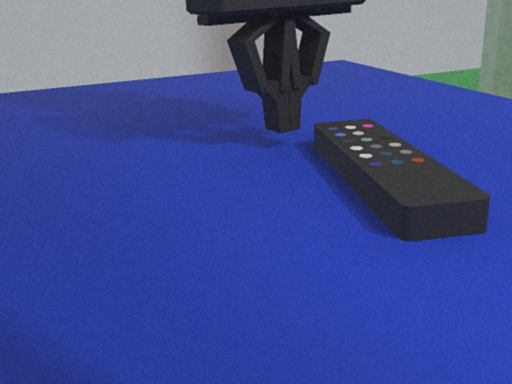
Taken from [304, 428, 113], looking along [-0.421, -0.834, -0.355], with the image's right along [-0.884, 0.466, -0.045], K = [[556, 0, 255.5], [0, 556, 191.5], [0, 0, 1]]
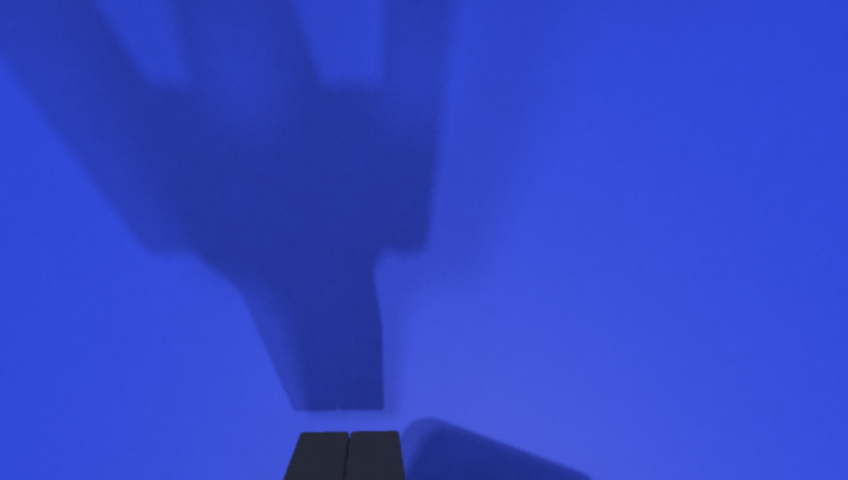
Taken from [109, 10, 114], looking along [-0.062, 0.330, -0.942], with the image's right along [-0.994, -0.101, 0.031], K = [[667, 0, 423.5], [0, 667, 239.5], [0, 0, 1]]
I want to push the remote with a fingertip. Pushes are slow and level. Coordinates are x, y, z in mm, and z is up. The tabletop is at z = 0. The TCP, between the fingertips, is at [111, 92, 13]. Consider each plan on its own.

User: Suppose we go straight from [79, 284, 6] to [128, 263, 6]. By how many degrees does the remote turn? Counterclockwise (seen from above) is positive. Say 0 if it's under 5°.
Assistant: -17

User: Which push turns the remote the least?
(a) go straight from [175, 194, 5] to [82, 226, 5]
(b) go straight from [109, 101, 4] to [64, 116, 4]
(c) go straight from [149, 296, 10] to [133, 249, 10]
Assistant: (c)

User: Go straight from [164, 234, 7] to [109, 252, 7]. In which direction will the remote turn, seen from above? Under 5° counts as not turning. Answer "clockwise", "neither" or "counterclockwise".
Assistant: counterclockwise

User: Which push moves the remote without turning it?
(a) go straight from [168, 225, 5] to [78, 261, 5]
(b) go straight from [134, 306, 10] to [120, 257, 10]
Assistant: (b)

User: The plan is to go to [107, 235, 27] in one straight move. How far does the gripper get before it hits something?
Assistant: About 25 mm

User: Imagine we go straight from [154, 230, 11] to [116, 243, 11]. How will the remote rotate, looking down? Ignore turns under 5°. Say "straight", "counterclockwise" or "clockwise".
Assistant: counterclockwise
